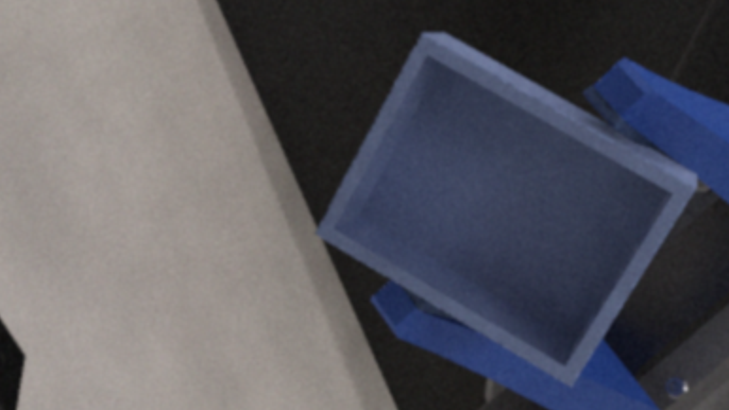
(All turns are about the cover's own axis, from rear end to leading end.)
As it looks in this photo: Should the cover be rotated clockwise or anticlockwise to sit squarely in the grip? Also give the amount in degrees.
clockwise, 16.5°
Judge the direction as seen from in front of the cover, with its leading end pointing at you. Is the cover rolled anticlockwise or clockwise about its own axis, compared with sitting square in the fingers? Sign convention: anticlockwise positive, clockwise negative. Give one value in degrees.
16.5
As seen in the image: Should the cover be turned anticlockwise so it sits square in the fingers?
no
